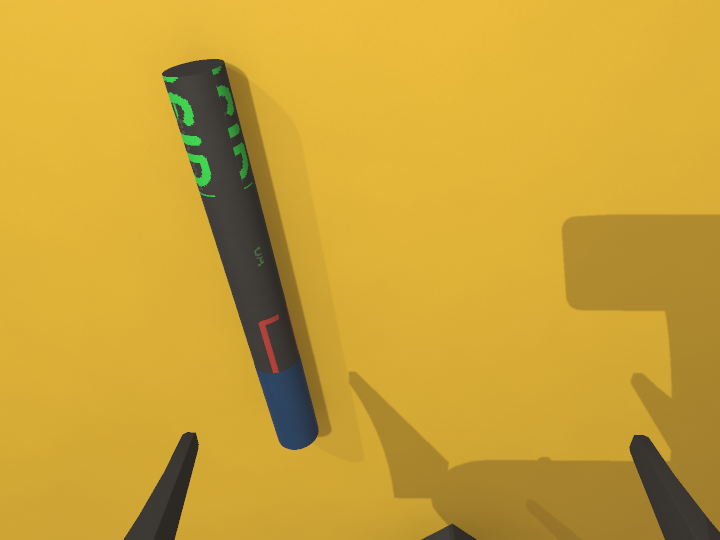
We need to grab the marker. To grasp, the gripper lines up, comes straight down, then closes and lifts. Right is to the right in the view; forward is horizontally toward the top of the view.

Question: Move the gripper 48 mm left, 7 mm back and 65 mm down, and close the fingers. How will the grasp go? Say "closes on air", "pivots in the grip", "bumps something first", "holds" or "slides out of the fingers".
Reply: holds

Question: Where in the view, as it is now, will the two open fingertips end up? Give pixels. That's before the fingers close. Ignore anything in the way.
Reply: (104, 290) and (398, 291)

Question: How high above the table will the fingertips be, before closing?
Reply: 8 mm
